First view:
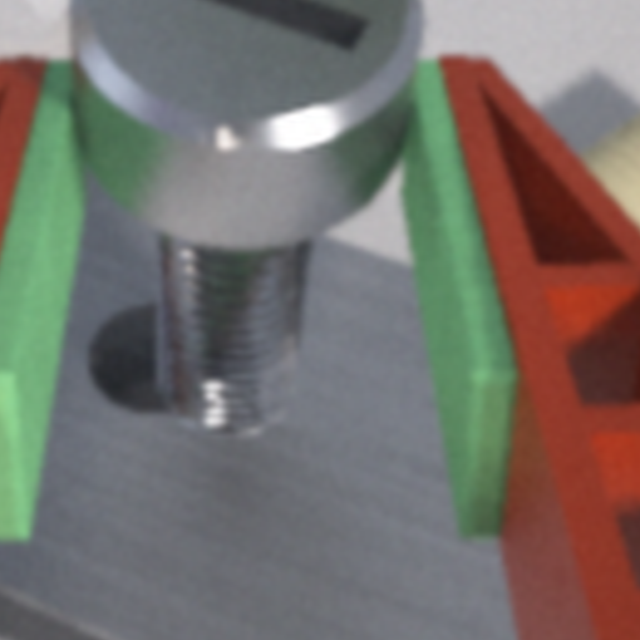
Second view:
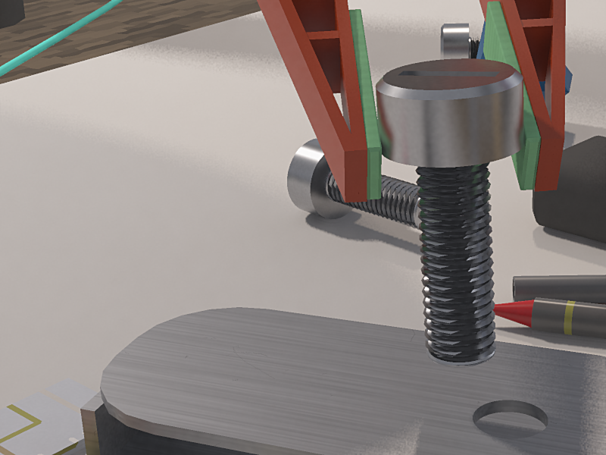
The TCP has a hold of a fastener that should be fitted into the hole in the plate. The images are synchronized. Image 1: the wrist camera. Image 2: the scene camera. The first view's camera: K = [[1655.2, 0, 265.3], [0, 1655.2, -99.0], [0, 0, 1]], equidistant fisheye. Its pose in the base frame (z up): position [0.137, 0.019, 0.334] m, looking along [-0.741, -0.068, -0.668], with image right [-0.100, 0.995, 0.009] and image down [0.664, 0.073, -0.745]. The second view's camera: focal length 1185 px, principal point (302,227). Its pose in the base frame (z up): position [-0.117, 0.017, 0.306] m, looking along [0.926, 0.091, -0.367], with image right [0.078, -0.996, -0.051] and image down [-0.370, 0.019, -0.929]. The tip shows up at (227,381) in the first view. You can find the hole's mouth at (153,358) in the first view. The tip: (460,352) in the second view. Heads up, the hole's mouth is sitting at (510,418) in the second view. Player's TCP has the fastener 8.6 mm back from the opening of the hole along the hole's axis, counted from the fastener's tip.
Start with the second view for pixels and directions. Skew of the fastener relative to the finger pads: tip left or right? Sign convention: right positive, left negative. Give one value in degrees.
2
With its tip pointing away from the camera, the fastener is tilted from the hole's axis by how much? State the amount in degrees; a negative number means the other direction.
-1
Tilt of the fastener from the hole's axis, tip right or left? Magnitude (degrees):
right, 2°
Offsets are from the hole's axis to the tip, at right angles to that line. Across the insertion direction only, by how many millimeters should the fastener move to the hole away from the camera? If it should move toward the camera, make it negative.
-6 mm
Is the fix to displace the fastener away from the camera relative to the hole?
No
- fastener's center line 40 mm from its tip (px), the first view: (243,79)
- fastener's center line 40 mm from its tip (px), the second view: (450,124)
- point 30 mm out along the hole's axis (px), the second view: (512,251)
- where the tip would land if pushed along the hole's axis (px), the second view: (461,397)
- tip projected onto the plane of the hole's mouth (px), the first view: (228,430)
